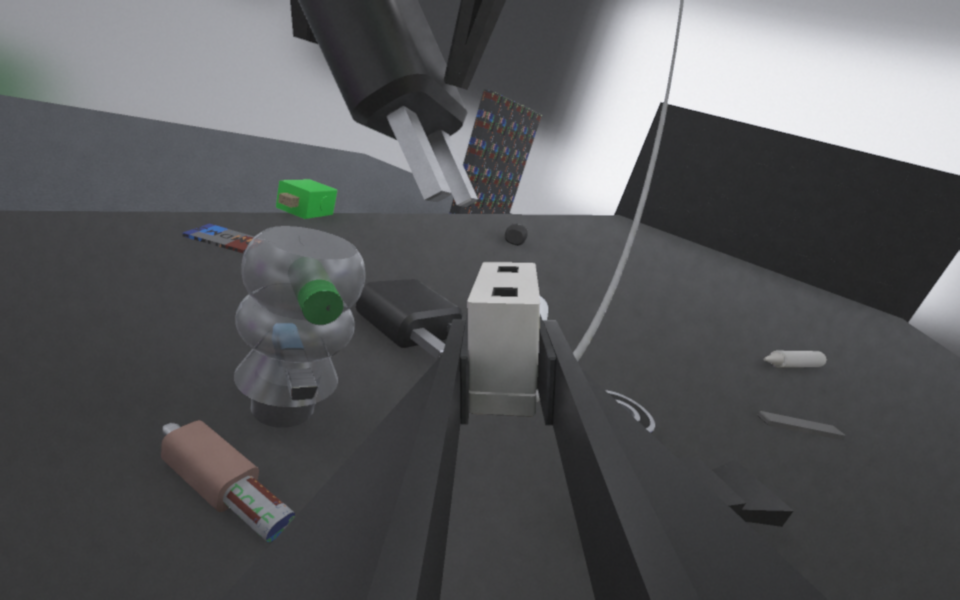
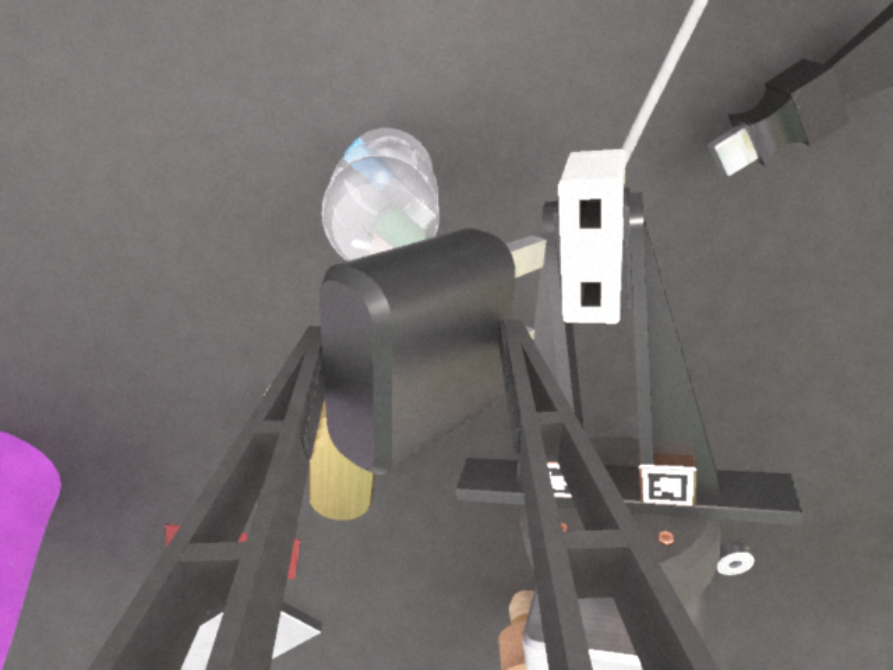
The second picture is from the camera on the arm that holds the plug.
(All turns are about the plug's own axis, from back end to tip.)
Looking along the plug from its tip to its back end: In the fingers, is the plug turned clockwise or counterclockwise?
Counterclockwise

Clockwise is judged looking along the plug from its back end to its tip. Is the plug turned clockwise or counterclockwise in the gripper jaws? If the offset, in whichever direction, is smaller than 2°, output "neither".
Clockwise

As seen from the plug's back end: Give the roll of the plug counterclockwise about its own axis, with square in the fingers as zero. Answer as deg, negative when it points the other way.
-6
